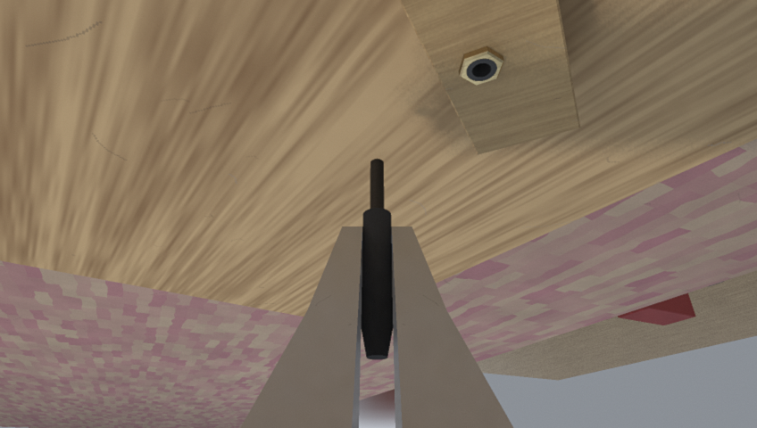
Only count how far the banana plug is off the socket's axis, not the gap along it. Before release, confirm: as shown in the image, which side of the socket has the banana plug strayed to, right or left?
Left

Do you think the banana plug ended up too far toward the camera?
No

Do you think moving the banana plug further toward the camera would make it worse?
No

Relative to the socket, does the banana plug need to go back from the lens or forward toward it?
Forward toward the lens, 31 mm.
